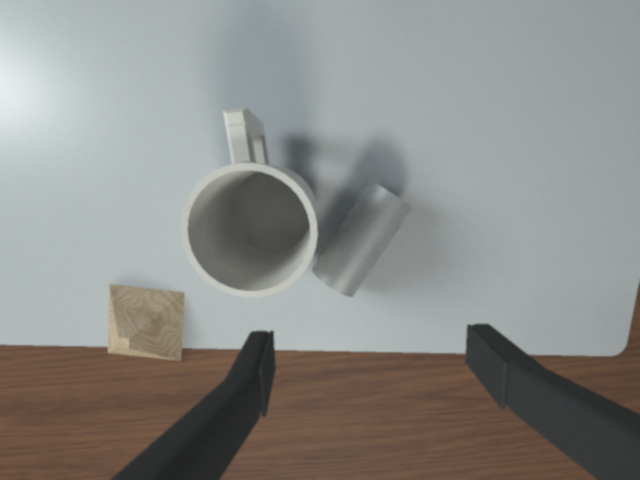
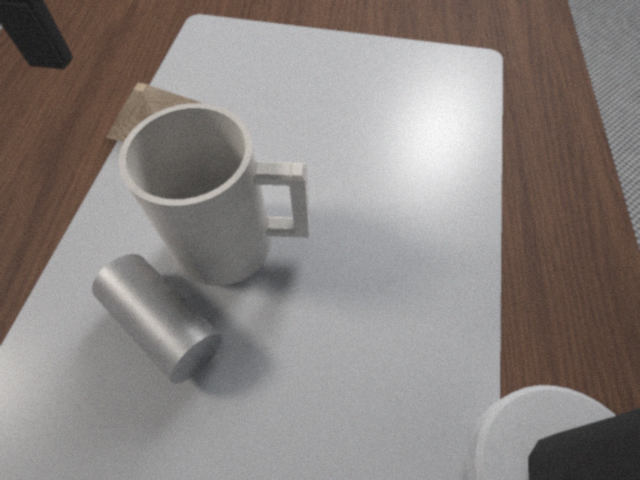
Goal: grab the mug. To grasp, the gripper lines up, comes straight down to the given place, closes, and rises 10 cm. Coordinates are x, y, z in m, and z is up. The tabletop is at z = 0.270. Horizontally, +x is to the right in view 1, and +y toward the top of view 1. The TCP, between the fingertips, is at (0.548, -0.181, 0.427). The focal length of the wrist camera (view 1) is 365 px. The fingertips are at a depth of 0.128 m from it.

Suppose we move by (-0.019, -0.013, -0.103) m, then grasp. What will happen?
The fingers miss it, and close on air.

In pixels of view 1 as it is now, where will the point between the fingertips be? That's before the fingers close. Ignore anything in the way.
(316, 289)
